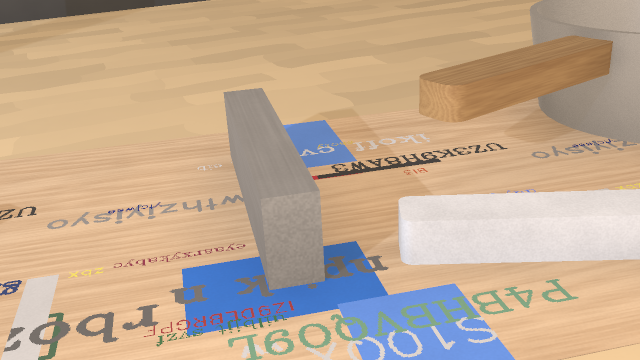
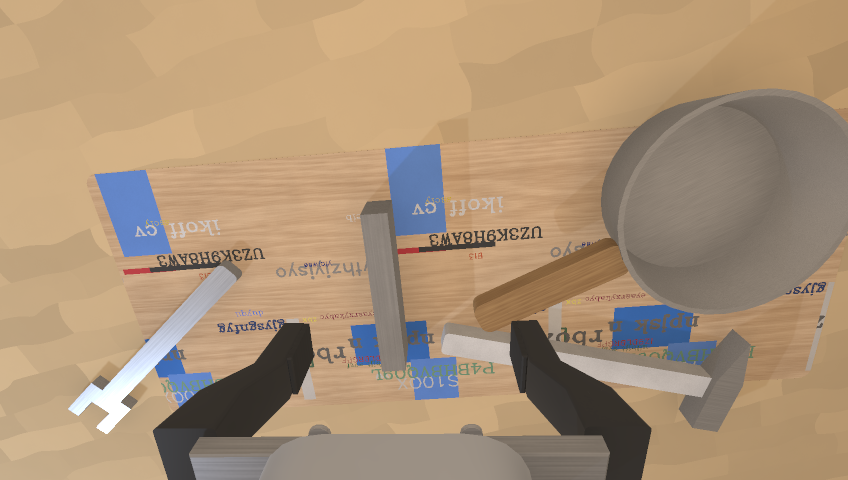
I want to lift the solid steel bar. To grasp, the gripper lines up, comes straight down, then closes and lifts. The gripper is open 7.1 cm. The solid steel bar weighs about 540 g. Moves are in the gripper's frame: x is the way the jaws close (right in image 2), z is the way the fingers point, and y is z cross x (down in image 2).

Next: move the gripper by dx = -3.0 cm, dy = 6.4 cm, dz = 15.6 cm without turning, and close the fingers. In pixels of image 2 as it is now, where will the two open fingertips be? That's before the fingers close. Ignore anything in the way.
(336, 293) and (430, 292)

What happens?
It's held firmly, and lifts cleanly.

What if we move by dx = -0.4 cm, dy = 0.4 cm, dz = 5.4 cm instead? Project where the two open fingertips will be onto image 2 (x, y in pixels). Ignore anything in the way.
(333, 281) and (481, 279)

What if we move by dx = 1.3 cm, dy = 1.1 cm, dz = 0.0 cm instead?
(351, 364) and (545, 363)
